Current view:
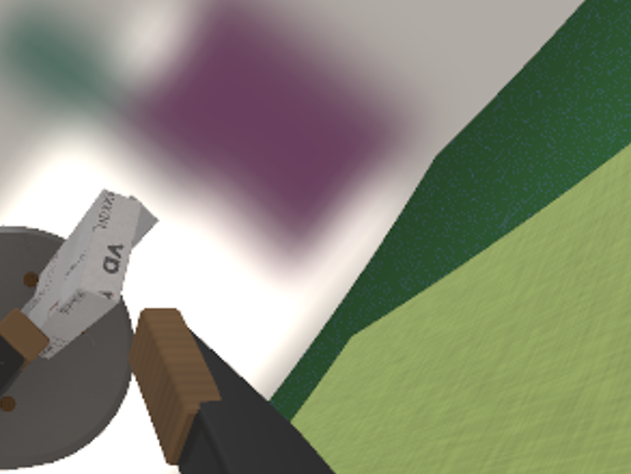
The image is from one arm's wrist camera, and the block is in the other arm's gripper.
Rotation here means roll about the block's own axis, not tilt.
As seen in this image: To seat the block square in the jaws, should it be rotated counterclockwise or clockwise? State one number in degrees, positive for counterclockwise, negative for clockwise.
-27

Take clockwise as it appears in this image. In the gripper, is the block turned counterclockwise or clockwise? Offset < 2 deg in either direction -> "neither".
counterclockwise

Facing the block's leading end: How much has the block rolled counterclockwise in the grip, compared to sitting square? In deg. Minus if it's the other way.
27

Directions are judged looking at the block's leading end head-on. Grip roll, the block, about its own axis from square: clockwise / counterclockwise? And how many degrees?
27 deg counterclockwise
